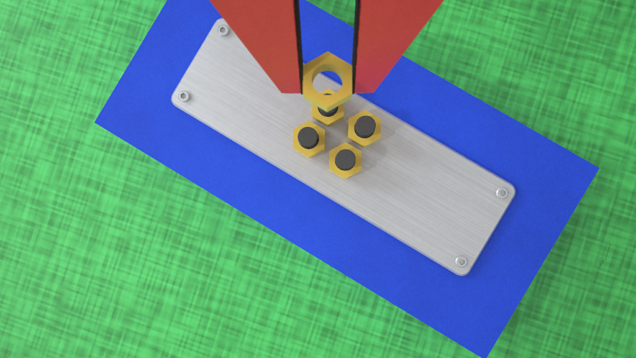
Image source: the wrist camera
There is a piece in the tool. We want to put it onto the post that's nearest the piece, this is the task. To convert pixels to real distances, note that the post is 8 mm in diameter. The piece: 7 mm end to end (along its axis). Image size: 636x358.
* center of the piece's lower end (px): (327, 85)
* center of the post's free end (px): (327, 103)

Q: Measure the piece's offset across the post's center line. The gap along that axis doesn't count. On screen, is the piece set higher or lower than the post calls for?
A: lower

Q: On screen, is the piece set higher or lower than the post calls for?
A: lower
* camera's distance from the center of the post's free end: 17.5 cm
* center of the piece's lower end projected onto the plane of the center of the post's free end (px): (330, 115)
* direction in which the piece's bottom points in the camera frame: [0.02, 0.03, 1.00]
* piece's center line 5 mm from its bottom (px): (327, 81)
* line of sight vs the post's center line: 11°
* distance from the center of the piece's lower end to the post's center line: 5.1 mm
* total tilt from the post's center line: 2°
